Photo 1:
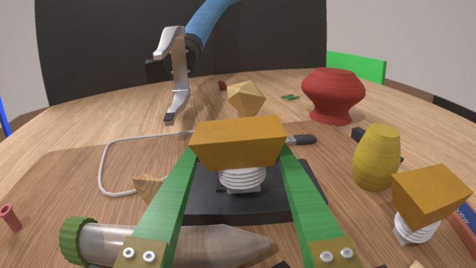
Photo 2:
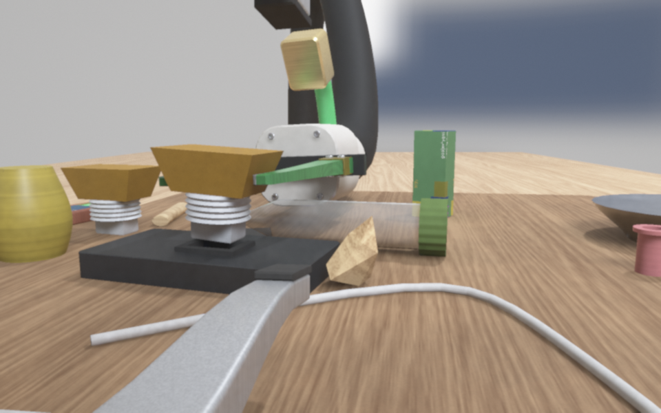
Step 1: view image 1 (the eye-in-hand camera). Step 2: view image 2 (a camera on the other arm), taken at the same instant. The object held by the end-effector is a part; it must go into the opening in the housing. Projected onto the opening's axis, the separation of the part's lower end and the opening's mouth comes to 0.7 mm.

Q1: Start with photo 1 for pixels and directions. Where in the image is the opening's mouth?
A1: (237, 179)
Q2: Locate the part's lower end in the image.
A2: (243, 186)
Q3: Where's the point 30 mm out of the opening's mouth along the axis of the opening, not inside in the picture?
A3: (235, 144)
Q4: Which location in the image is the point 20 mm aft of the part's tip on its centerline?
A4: (241, 163)
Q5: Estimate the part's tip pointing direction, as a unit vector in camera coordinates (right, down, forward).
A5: [0.10, 0.90, 0.42]
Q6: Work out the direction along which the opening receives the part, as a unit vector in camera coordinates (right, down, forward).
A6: [0.05, 0.90, 0.43]
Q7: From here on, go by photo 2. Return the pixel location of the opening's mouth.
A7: (215, 243)
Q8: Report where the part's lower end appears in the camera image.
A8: (218, 237)
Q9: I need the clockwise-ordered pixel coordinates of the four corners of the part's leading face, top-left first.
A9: (192, 238), (207, 232), (244, 237), (230, 243)
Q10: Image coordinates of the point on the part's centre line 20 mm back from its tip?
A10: (218, 199)
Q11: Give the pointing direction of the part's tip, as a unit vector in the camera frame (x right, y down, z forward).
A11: [-0.05, 0.98, 0.18]
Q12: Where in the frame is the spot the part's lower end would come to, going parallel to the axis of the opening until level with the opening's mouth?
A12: (218, 238)
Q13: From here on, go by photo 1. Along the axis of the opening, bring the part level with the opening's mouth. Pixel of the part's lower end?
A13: (243, 187)
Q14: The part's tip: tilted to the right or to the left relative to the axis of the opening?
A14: right
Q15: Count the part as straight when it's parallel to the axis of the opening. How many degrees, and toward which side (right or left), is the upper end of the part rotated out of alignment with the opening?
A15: 3° to the left
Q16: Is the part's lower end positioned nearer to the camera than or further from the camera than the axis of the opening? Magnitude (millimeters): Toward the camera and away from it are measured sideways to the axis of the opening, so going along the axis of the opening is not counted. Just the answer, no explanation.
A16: 10.2 mm nearer
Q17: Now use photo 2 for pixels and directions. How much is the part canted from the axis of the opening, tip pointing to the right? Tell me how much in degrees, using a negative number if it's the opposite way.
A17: -2
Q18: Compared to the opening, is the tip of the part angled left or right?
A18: Left.
